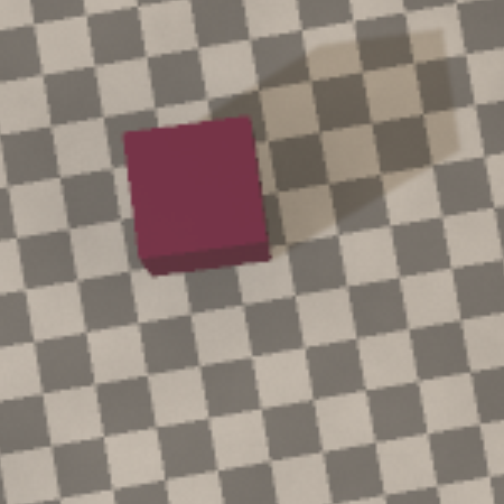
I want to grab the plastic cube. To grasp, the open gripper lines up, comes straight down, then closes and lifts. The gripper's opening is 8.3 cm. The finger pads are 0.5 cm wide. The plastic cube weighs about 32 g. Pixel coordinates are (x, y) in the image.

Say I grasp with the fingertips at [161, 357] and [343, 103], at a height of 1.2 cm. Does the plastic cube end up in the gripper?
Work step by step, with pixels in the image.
Way in: clear.
The fingers overlap it by 2.0 cm from their tips.
They meet a corner or a slope.
That's too steep for friction to hold.
Answer: No
